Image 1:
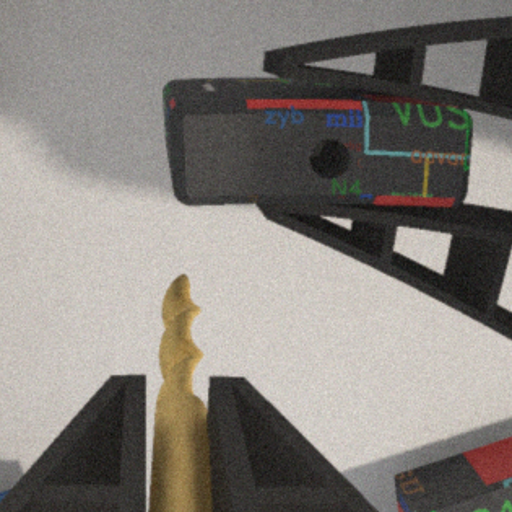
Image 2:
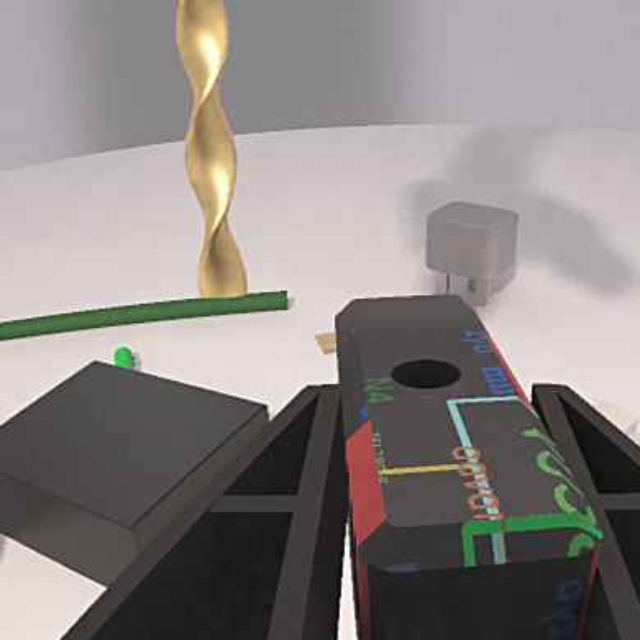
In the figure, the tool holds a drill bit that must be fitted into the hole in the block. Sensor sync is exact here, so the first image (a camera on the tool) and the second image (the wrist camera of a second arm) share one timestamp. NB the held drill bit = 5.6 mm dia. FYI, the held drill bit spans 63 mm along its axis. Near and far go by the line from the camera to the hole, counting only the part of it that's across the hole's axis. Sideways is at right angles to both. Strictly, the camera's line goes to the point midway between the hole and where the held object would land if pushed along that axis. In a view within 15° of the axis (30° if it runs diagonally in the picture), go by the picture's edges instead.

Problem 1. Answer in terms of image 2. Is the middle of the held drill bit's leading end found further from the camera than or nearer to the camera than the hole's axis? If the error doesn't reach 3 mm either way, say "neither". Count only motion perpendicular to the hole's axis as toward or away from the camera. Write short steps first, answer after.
Image 2: leading end at [223, 294], hole at [426, 373]
Image 1: leading end at [181, 290], hole at [330, 159]
Let g be the gap along the axis, d the offset away from image 2's camera, and s the offset to the right in image 2
s ≈ -18.9 mm
In image 2 it looks 9.1 mm out along the axis: 0.91 g + 0.41 d + 0.07 s = 9.1
In image 1 it looks -4.6 mm out along the axis: 0.3 g - 0.73 d - 0.61 s = -4.6
Solving: g = 1.3 mm, d = 22.6 mm
Answer: Further
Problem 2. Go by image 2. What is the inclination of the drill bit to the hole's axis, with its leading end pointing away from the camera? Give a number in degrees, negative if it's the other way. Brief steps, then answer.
Leading end at [223, 294]
30 mm back along its center line: [202, 25]
If it were straight, that would be at [198, 25]
The difference has a component of 1.7 px further from the camera
At about 1.32 px/mm, that's 1.7 / 1.32 = 1.3 mm
Its rear end leans asin(1.3 / 30) = 2° that way, so its leading end points nearer to the camera
Answer: -2
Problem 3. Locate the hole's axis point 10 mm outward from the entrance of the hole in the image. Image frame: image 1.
[348, 174]
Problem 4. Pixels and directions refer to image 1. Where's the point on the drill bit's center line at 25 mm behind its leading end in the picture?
[181, 368]
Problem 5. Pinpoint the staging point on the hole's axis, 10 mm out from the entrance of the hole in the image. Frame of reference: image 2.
[426, 260]
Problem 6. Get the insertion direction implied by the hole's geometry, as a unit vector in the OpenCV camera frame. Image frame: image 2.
[0.02, 0.83, 0.56]
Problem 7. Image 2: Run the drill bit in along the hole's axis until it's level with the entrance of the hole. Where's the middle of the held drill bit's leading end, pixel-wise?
[224, 304]
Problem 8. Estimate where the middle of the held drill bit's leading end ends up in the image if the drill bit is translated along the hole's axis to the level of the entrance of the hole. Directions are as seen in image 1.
[181, 288]
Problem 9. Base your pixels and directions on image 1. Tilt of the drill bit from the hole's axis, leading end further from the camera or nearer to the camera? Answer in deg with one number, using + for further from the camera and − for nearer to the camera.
1
